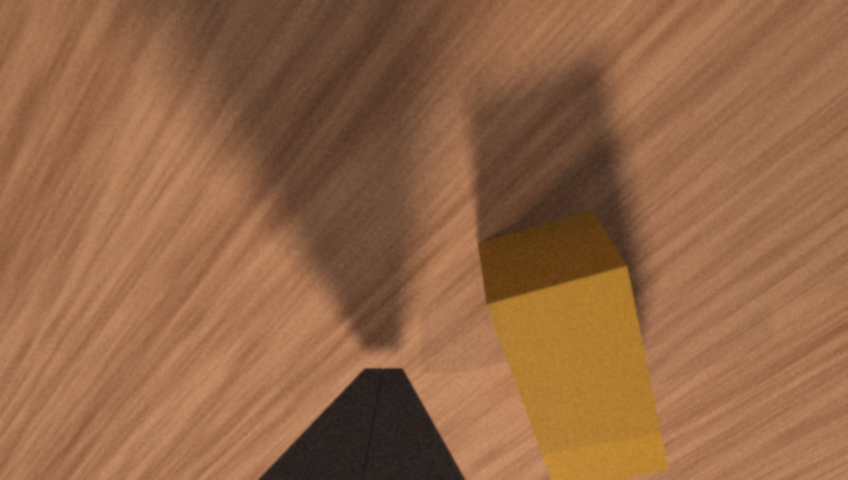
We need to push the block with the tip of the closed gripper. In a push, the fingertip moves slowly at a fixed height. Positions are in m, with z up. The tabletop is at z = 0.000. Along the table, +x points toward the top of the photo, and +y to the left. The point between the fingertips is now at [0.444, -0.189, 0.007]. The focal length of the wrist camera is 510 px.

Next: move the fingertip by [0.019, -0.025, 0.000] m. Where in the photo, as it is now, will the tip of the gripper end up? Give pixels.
[529, 316]

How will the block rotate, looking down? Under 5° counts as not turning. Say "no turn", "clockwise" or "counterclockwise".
clockwise
